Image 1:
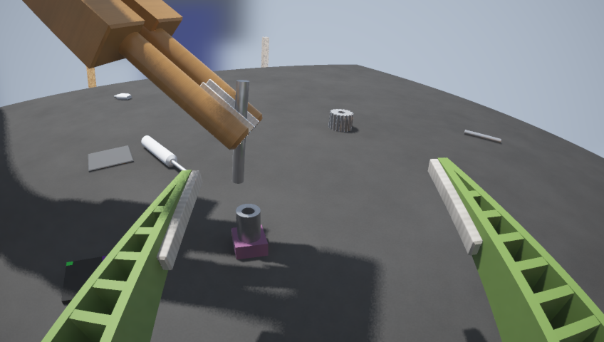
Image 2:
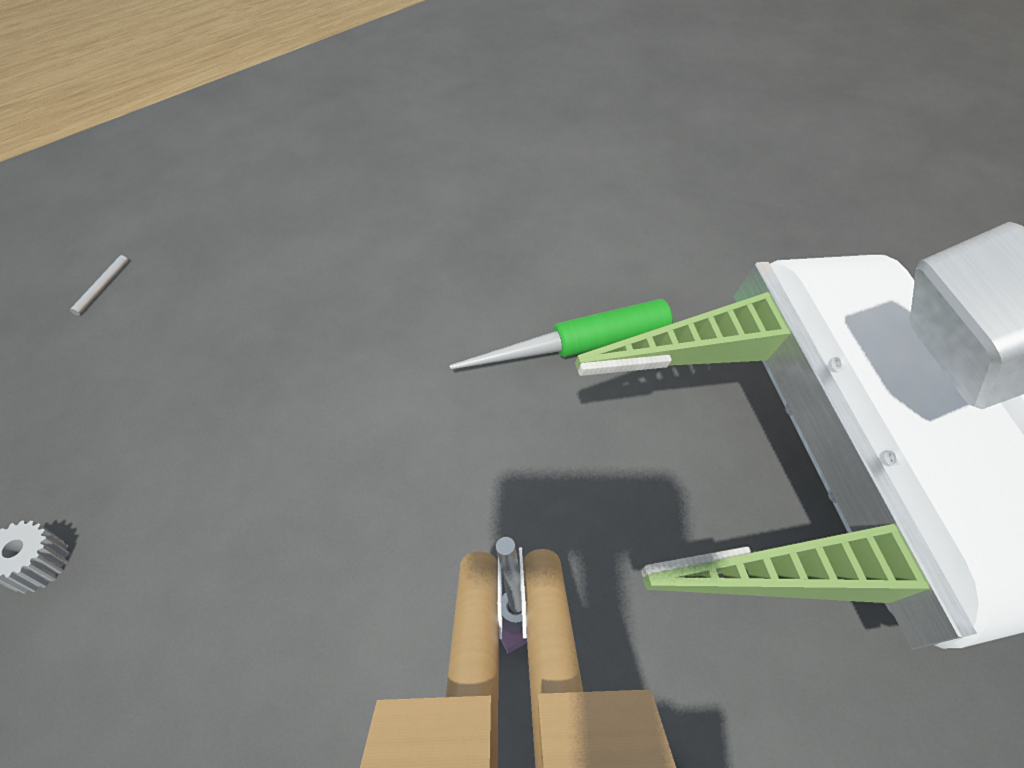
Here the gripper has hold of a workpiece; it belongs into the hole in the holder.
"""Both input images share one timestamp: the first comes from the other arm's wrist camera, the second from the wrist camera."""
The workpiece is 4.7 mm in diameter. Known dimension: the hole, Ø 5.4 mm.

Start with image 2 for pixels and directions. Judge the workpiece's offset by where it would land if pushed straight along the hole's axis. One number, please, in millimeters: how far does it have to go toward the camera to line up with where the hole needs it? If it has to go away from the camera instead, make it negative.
-3.9 mm
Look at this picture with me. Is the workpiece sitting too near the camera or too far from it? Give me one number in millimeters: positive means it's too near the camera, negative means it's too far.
+3.9 mm
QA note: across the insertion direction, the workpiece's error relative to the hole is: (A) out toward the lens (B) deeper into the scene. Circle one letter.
A
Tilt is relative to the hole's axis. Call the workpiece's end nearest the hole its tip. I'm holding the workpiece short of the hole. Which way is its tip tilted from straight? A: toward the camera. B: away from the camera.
A
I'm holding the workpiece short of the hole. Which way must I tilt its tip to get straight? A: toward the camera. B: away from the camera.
B
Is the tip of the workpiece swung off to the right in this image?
Yes.
